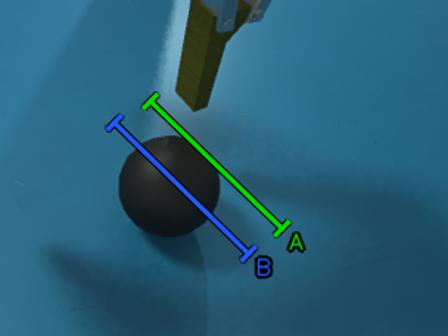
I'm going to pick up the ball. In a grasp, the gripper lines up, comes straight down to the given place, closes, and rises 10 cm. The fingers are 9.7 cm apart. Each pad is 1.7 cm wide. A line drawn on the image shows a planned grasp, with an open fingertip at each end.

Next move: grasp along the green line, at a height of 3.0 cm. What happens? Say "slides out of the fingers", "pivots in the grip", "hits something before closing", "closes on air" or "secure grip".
slides out of the fingers
